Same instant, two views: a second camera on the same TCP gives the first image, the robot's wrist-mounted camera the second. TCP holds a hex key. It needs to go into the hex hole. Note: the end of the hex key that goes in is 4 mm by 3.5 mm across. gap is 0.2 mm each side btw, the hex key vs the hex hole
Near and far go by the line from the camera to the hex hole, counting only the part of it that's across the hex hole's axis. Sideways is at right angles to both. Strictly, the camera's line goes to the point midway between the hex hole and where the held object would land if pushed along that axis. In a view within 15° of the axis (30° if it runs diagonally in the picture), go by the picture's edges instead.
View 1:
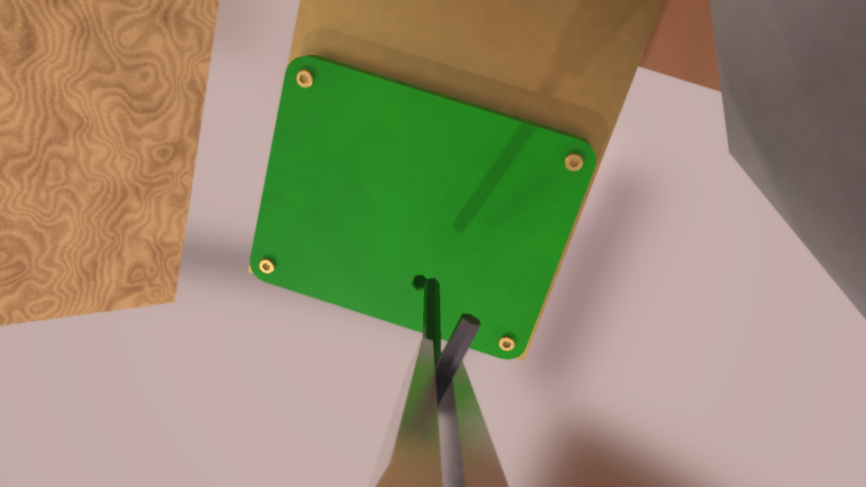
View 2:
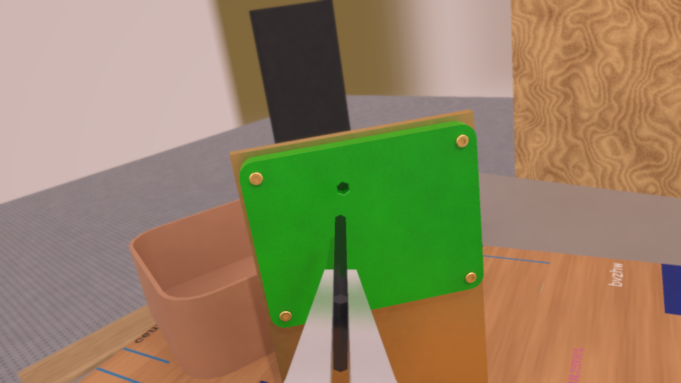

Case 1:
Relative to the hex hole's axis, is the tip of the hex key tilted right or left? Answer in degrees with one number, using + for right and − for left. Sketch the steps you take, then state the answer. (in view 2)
Tip at (340, 219)
50 mm back along its center line: (340, 309)
If it were straight, that would be at (371, 302)
The difference has a component of 31.7 px left
At about 4.38 px/mm, that's 31.7 / 4.38 = 7.2 mm
Its back end leans asin(7.2 / 50) = 8° that way, so its tip points right
=> 8
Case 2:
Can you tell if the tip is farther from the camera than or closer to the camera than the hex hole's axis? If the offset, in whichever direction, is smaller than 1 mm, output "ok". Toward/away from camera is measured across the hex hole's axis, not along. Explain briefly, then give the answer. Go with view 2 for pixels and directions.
View 2: tip at (340, 219), hex hole at (343, 188)
View 1: tip at (431, 284), hex hole at (420, 282)
Let g be the gap along the axis, d the offset away from view 2's camera, and s the offset to the right in view 2
s ≈ -4.8 mm
In view 2 it looks 8.7 mm out along the axis: 0.35 g + 0.94 d + 0.04 s = 8.7
In view 1 it looks -0.7 mm out along the axis: 0.41 g - 0.86 d + 0.29 s = -0.7
Solving: g = 12.1 mm, d = 5.0 mm
=> farther
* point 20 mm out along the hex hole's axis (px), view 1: (406, 313)
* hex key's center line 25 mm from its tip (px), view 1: (431, 332)
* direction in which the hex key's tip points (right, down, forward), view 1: [0.00, -0.36, 0.93]
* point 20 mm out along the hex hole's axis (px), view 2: (353, 209)
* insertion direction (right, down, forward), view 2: [-0.14, -0.32, 0.94]
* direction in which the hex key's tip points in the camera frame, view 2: [0.00, -0.36, 0.93]
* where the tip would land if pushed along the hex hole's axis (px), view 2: (335, 206)
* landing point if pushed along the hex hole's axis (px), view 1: (438, 267)
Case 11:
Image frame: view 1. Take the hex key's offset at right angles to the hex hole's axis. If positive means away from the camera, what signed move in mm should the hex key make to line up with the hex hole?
+6.2 mm
